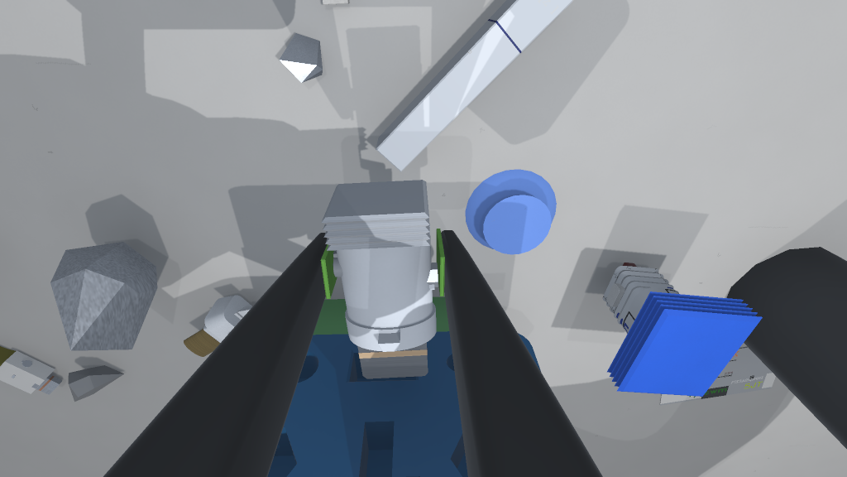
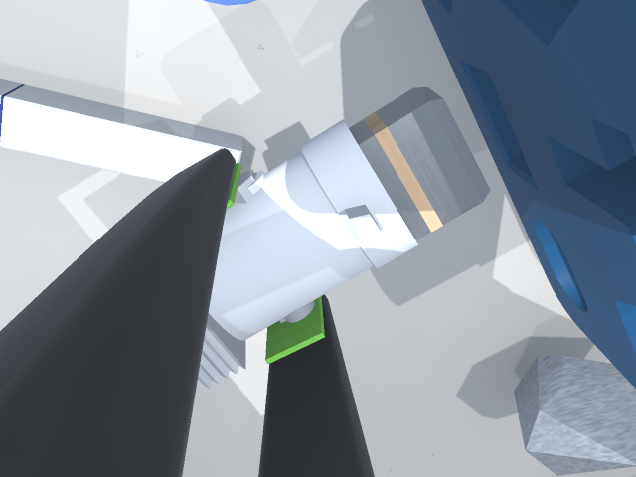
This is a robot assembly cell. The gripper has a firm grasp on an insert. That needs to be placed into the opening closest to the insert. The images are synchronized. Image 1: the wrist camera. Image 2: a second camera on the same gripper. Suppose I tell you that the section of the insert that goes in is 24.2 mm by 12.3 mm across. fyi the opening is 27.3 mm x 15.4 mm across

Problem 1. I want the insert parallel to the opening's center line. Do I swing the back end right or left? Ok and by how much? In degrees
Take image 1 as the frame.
1.8° right

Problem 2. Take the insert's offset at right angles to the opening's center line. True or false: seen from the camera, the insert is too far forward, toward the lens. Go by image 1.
True

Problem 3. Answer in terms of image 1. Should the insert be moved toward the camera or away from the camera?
away from the camera

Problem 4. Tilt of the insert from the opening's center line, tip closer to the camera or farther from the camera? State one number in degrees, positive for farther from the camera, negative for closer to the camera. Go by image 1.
-1.0

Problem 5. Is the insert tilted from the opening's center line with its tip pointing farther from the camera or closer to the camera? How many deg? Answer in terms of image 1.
1.0° closer

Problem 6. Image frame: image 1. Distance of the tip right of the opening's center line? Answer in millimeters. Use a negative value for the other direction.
5.1
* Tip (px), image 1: [396, 365]
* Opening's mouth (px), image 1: [383, 364]
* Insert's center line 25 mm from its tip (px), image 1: [391, 316]
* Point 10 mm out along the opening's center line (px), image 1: [382, 347]
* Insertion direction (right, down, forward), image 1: [0.01, 0.86, 0.52]
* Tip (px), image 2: [458, 138]
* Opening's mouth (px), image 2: [498, 123]
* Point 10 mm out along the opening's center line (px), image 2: [457, 146]
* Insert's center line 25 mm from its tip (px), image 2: [352, 201]
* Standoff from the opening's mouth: 10.8 mm
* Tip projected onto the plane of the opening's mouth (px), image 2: [507, 110]
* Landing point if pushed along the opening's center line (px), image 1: [397, 384]

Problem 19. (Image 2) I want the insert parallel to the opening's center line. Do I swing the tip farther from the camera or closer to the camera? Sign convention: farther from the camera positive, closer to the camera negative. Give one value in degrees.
1.5
